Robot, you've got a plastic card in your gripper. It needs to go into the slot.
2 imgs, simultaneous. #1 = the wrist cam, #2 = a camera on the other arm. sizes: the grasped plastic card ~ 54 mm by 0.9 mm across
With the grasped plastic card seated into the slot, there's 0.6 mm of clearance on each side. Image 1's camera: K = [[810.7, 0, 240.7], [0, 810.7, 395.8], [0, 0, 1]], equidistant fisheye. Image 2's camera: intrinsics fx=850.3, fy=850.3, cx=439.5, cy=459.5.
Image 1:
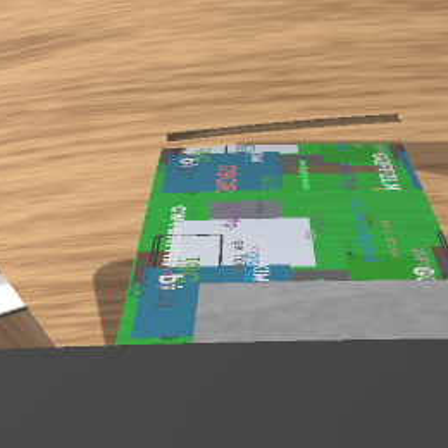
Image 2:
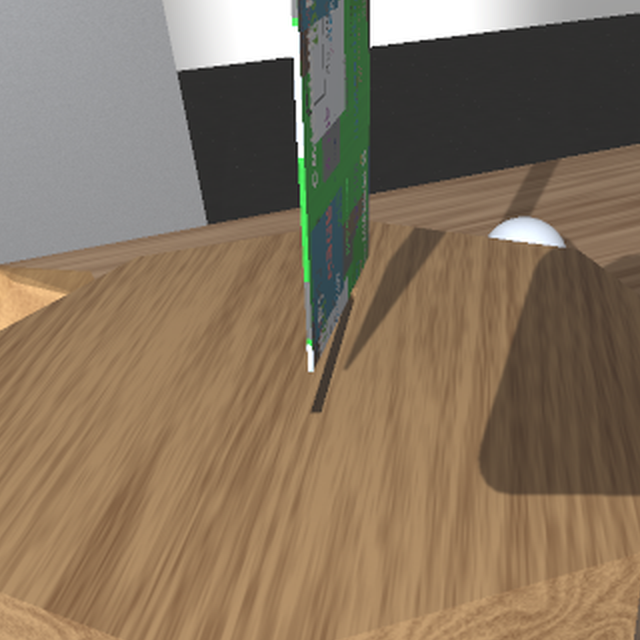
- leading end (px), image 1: x=282, y=146
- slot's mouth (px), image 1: x=284, y=126
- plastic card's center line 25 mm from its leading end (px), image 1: x=287, y=191
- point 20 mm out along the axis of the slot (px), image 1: x=288, y=150
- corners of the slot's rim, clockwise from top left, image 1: x=167, y=133, x=400, y=113, x=400, y=122, x=169, y=141
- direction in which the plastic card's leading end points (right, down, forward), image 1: [0.00, -0.63, 0.78]
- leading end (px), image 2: x=342, y=306
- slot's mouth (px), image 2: x=336, y=342
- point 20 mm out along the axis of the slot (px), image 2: x=326, y=252
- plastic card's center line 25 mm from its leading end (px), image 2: x=340, y=184
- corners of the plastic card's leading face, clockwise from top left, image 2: x=364, y=258, x=368, y=258, x=315, y=368, x=310, y=368
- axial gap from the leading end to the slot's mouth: 8.8 mm
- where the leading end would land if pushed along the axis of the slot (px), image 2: x=347, y=345
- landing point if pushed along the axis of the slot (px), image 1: x=281, y=135

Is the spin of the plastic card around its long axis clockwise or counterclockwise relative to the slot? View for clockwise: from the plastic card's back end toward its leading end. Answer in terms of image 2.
clockwise

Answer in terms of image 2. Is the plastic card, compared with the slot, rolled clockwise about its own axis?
yes

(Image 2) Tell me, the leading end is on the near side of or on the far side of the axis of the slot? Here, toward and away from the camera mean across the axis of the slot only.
near side

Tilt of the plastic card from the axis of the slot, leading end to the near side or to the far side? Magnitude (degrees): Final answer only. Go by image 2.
1° to the far side

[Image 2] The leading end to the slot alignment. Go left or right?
left

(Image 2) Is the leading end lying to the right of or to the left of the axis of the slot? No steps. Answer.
right

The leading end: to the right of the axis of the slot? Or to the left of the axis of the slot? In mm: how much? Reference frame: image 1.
1.1 mm left

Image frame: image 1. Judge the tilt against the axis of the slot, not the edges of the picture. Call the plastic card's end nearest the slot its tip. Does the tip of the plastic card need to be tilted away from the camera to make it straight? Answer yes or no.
yes

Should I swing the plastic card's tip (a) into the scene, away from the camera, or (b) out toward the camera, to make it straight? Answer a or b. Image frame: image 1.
a
